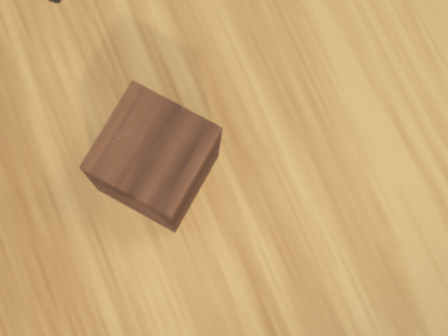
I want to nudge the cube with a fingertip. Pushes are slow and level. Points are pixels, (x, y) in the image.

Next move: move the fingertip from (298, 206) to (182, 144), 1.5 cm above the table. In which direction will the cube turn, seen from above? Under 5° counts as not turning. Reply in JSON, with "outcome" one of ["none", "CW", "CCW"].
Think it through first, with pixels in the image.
In the image, it goes mostly left.
The center of mass is at (155, 161).
The push's line passes above the center of mass.
Pushing left, above the center of mass, turns it counterclockwise.
Answer: {"outcome": "CCW"}
